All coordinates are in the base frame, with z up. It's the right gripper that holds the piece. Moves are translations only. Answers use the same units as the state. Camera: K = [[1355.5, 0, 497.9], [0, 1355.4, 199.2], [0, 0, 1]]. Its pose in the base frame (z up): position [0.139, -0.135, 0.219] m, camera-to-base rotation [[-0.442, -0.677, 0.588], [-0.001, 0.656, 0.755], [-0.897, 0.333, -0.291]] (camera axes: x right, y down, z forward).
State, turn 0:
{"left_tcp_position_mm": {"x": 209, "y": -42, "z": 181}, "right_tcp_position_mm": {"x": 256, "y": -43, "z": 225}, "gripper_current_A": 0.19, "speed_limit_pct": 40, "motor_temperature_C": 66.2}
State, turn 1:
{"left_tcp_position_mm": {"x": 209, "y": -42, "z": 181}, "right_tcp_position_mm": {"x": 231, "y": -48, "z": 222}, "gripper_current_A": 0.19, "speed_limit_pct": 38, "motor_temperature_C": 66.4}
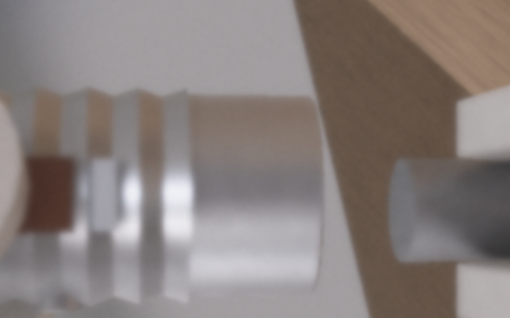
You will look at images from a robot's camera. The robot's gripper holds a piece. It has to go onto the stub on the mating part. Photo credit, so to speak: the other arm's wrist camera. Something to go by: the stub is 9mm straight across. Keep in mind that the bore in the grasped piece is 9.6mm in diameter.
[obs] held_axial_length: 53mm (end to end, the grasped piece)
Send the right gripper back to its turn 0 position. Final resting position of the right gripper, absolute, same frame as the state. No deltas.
{"x": 256, "y": -43, "z": 225}
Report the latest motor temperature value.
66.4 C
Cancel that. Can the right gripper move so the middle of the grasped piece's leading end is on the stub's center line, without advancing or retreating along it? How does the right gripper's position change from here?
{"x": -7, "y": -5, "z": 0}
